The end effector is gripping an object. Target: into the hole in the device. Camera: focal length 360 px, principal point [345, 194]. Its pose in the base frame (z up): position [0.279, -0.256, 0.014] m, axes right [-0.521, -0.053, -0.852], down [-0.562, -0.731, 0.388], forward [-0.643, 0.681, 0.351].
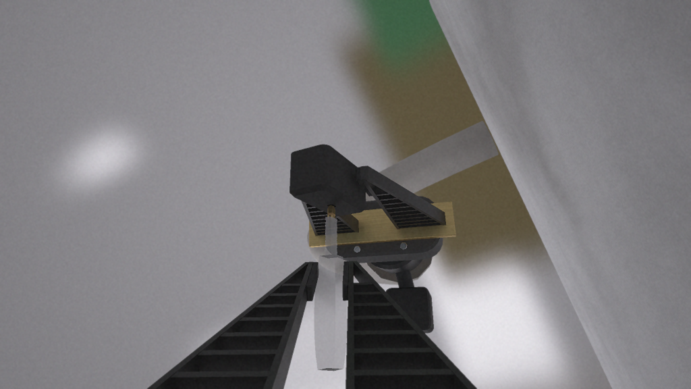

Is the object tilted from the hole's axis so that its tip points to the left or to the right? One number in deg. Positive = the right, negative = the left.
0
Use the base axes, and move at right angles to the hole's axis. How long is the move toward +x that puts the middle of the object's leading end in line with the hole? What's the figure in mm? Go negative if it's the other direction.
-0.1
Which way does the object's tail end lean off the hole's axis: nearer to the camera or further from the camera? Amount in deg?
nearer, 1 degree
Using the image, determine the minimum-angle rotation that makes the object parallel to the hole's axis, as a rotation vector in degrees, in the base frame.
[0, 0, -1]
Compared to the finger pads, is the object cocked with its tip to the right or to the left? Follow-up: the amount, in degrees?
0 degrees
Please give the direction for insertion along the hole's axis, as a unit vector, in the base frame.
[0.33, 0.91, -0.24]
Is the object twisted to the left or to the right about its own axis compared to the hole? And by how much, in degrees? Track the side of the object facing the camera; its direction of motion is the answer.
Unclear from this view: probably between 38 degrees left and 11 degrees right. I'd look again from closer, or from another side.
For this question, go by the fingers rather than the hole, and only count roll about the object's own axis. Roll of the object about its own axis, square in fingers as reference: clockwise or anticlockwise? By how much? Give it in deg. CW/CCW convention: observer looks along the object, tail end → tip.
Can't tell exactly from this view: probably between 10 degrees anticlockwise and 59 degrees anticlockwise. A closer look or another angle would help.
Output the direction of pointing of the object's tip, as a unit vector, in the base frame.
[0.32, 0.92, -0.24]
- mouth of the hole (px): [331, 206]
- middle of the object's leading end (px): [331, 206]
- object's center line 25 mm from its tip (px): [331, 261]
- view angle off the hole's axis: 73 degrees
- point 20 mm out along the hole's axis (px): [331, 249]
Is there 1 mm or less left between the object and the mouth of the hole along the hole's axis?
yes
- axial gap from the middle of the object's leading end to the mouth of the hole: 0.2 mm
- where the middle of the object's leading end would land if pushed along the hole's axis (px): [331, 205]
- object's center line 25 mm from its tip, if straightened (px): [331, 261]
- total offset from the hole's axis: 0.1 mm
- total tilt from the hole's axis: 1 degree
